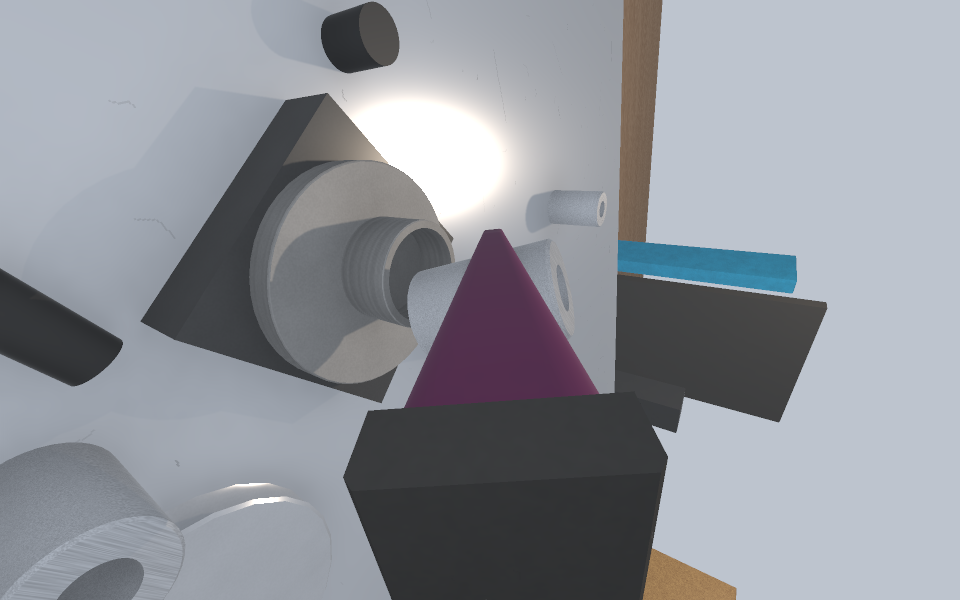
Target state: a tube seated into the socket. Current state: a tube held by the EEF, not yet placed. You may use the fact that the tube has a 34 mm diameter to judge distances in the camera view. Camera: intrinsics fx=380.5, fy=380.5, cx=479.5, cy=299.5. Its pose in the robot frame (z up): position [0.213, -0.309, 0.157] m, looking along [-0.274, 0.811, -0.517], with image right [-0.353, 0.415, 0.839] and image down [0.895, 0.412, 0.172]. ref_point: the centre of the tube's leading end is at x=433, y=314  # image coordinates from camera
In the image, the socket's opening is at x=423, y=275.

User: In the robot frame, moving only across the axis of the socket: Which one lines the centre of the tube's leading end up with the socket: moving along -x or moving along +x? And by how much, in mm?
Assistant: 13.0 mm -x

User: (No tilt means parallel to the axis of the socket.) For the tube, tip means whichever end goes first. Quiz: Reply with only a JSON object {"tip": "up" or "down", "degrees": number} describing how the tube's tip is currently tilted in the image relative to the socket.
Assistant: {"tip": "down", "degrees": 22}

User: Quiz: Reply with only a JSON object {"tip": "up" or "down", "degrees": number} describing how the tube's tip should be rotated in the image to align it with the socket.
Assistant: {"tip": "up", "degrees": 22}

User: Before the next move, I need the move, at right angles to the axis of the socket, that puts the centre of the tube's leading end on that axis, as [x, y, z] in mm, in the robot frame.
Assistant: [-13.0, -5.2, 0.0]

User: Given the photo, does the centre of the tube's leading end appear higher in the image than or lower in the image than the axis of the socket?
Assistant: Lower

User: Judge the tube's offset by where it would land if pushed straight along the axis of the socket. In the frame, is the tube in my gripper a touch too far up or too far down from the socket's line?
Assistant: down

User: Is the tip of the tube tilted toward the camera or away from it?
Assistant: toward

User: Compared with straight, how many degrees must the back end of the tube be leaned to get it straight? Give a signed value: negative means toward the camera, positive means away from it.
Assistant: -7°

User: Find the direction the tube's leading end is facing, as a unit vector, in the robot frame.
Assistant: [0.39, 0.00, -0.92]

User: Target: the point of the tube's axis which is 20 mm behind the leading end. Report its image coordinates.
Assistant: x=480, y=304

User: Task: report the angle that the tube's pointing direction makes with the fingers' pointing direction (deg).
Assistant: 77

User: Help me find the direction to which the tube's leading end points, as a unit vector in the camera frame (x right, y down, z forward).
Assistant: [-0.91, 0.19, 0.37]

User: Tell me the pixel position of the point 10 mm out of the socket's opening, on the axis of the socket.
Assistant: x=443, y=278

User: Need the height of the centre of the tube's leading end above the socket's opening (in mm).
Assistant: 7.8

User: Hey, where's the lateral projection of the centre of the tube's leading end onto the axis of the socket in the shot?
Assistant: x=439, y=278

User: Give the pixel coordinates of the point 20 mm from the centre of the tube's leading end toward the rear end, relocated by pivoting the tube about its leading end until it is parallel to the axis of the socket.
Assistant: x=476, y=325

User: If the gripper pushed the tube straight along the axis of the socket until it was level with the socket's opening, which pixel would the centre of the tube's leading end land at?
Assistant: x=417, y=310
